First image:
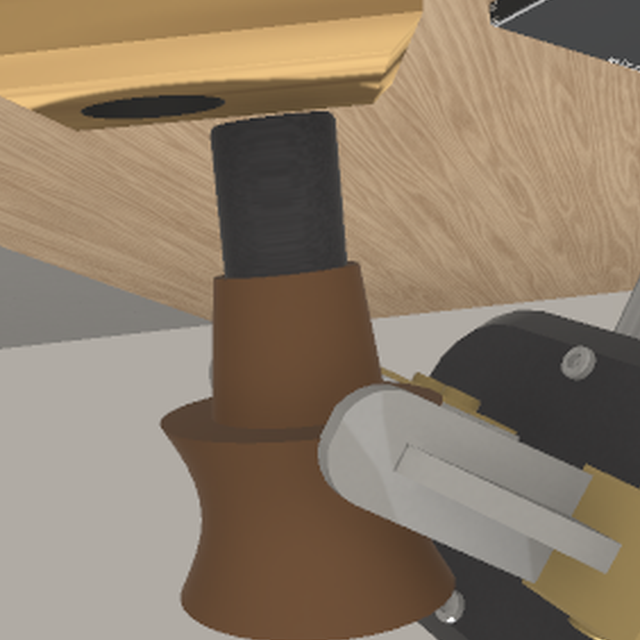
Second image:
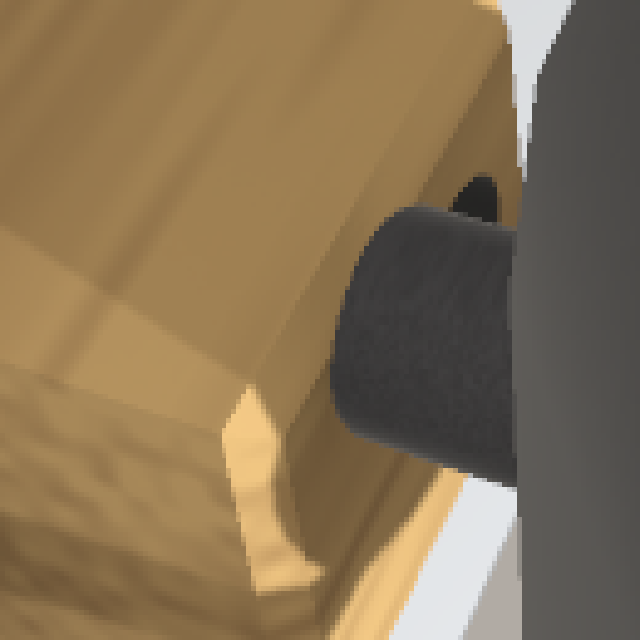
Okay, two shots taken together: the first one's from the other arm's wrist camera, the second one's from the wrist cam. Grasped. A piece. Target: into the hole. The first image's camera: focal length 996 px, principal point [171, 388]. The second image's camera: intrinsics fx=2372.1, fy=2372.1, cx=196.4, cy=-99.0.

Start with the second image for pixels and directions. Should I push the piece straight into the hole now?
Not yet. Swing the piece's rear end 3° away from the camera, pivoting on its leading end. Shift the piece 3 mm up in the image and 15 mm away from the camera. Then guide it straight in.
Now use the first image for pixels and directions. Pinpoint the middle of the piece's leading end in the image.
[271, 120]
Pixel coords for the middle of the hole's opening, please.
[153, 107]
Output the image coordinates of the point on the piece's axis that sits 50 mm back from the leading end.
[312, 555]
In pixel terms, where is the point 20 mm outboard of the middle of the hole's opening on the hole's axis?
[167, 306]
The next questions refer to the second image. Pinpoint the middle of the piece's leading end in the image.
[384, 317]
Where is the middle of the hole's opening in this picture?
[456, 286]
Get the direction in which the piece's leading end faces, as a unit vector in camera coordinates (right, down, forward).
[-0.86, -0.19, 0.48]
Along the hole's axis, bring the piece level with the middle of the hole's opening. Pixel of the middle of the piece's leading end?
[368, 312]
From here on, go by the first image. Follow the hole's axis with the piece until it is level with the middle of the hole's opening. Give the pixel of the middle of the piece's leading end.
[271, 111]
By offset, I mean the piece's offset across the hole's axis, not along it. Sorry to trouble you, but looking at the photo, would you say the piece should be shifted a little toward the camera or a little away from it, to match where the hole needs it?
toward
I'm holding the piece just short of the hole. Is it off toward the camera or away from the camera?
It's off away from the camera.
